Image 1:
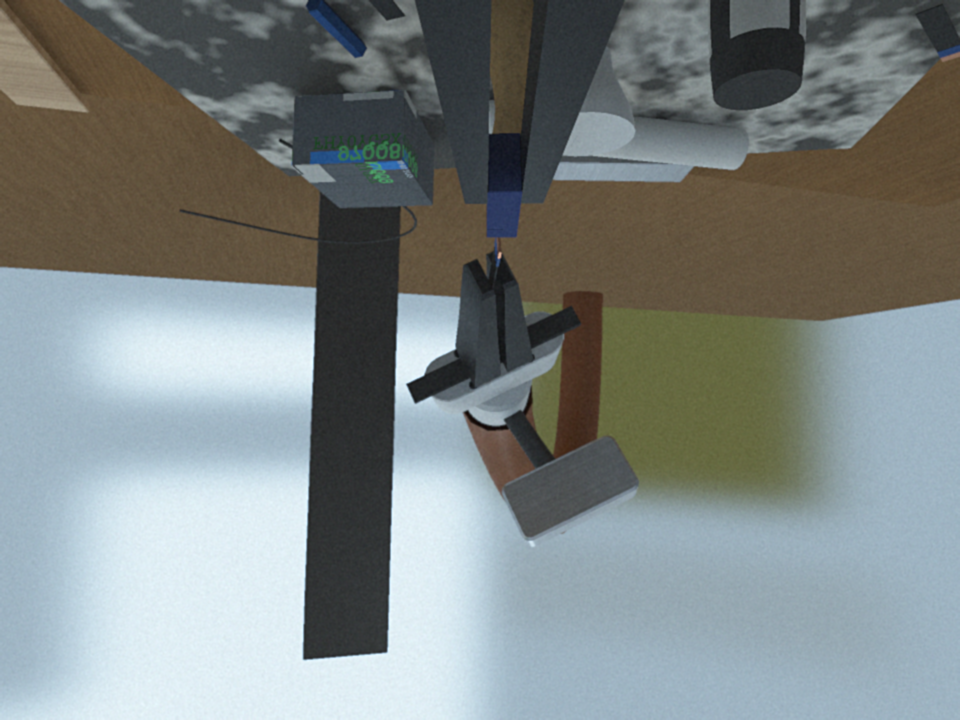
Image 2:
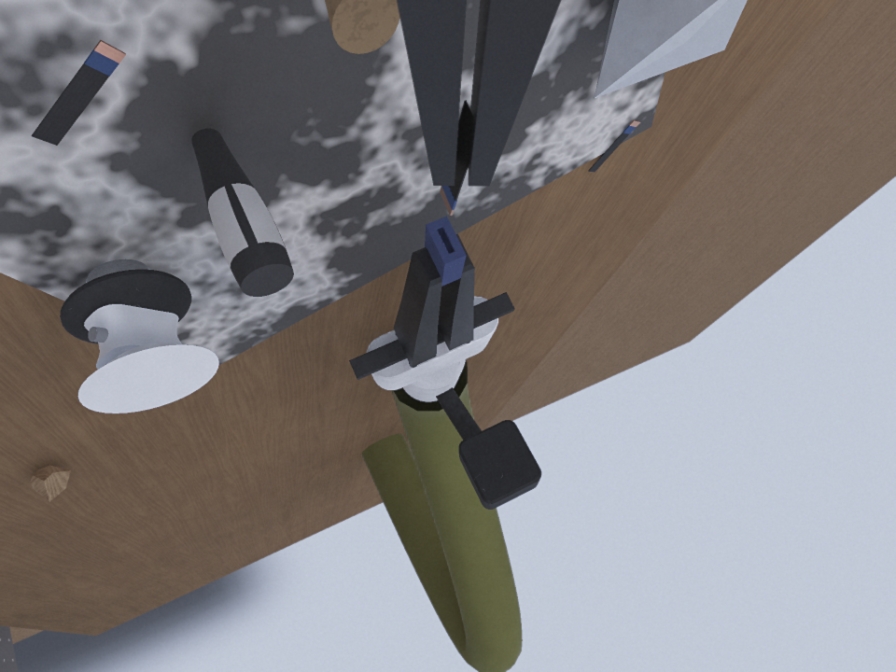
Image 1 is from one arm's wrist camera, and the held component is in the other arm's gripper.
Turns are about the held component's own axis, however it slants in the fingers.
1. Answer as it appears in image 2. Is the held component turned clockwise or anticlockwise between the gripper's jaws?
anticlockwise

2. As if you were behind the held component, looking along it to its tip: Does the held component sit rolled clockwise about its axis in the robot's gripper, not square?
no

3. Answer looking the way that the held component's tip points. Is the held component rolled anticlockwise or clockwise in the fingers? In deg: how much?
anticlockwise, 22°

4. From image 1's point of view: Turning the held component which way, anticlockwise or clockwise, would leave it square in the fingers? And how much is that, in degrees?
anticlockwise, 22°
